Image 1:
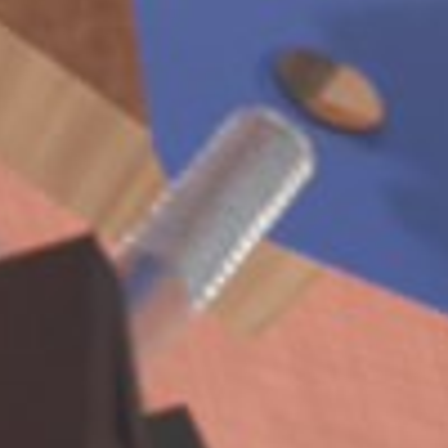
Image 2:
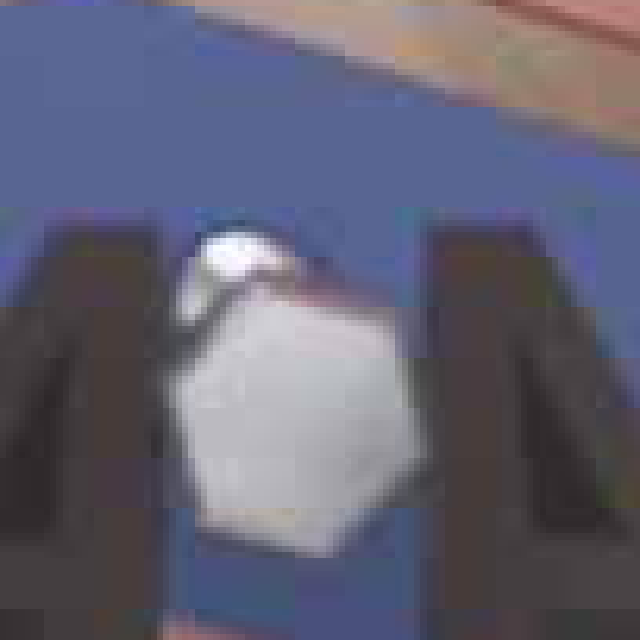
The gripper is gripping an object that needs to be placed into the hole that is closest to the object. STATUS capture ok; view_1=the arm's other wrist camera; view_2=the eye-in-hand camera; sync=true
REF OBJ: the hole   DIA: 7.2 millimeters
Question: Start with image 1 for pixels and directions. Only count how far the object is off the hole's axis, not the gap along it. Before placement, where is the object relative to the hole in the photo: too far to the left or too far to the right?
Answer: It's too far to the left.
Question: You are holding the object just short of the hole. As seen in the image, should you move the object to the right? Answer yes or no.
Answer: Yes
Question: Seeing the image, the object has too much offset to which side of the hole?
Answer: The left
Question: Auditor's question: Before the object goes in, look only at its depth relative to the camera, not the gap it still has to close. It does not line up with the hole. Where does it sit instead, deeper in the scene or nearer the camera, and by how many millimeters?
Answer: Deeper in the scene, 0.8 mm
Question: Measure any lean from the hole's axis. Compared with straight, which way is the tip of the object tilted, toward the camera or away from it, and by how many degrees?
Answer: Away from the camera, 3°
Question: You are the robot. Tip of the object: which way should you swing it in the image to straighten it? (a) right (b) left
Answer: b
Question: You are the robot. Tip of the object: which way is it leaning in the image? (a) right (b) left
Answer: a
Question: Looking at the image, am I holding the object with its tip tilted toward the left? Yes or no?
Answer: No
